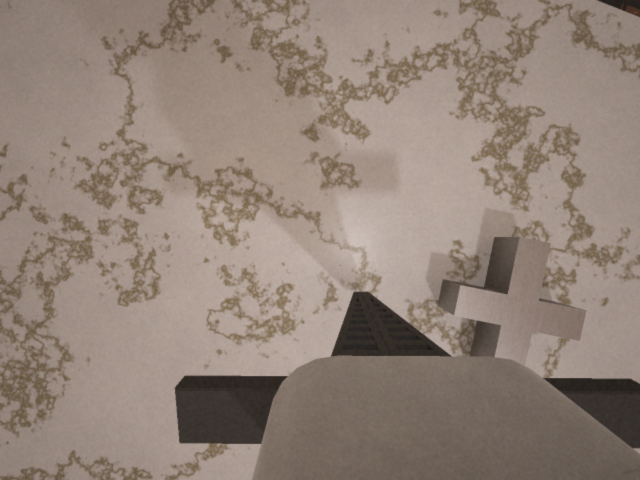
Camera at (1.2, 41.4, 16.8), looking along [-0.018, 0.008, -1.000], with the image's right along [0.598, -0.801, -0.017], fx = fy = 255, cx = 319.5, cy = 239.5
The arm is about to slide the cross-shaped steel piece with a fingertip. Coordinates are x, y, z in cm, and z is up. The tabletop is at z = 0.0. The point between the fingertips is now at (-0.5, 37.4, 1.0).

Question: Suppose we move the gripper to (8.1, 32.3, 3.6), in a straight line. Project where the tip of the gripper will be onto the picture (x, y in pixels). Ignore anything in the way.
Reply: (548, 235)

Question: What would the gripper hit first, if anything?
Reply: Nothing
